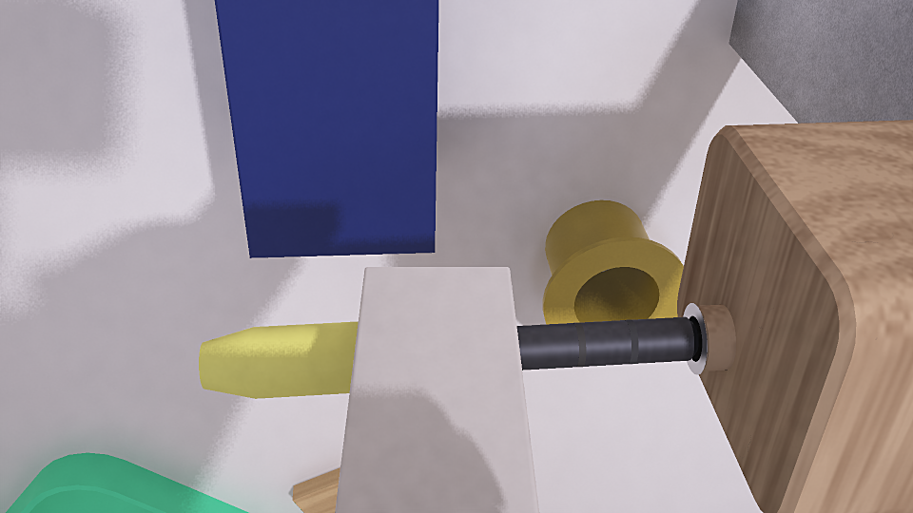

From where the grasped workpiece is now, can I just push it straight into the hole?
Yes. It's lined up and straight, so slide it straight in.
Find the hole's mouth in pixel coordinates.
(694, 338)
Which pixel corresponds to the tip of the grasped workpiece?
(693, 338)
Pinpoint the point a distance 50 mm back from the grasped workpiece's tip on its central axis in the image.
(346, 357)
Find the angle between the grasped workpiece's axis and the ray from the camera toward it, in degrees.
71°
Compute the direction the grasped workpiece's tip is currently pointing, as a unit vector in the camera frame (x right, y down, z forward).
[1.00, -0.05, 0.07]
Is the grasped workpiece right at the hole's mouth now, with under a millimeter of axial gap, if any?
Yes
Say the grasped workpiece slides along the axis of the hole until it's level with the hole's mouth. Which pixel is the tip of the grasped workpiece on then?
(694, 338)
